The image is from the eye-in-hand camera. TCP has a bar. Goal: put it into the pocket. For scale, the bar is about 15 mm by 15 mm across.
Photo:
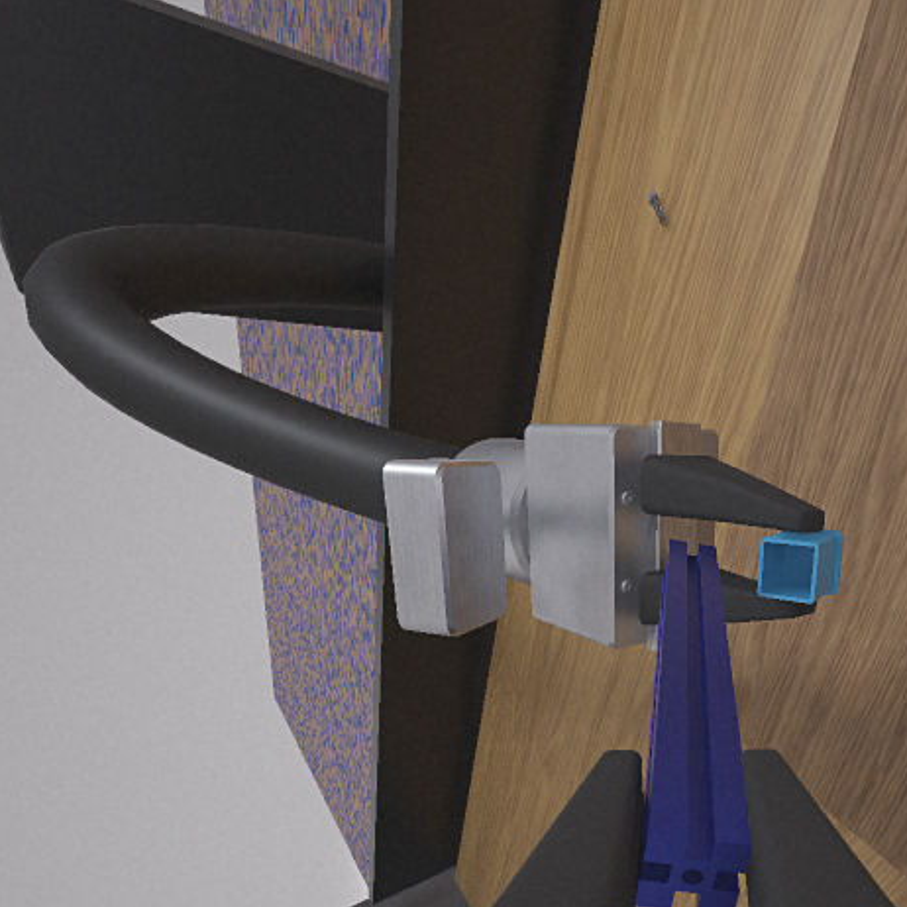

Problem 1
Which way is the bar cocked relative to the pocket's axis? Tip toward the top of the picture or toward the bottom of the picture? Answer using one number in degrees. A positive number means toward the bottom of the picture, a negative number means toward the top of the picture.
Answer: -21

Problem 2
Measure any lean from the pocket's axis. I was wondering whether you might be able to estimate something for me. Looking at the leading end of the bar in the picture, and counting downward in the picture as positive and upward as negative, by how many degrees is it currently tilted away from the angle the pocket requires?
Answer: -21°

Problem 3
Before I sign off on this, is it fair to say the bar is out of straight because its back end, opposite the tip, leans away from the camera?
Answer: No

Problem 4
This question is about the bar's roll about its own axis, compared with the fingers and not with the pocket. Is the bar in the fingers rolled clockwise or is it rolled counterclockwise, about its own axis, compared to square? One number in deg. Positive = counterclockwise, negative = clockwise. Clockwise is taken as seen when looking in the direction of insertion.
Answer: -11

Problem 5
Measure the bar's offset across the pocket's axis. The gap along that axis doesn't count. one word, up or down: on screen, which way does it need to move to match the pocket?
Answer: down

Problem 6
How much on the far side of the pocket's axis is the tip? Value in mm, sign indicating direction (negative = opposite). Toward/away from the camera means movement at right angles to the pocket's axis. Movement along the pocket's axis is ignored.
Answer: 27

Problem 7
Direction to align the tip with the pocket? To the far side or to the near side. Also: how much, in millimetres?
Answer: Near side, 27 mm

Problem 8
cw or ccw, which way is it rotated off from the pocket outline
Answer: cw

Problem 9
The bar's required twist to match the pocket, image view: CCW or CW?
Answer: CCW
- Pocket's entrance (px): (786, 570)
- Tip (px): (688, 564)
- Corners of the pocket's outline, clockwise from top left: (764, 541), (814, 547), (809, 599), (760, 592)
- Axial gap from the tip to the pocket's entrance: 11 mm
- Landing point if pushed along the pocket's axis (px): (703, 559)
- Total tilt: 30 degrees
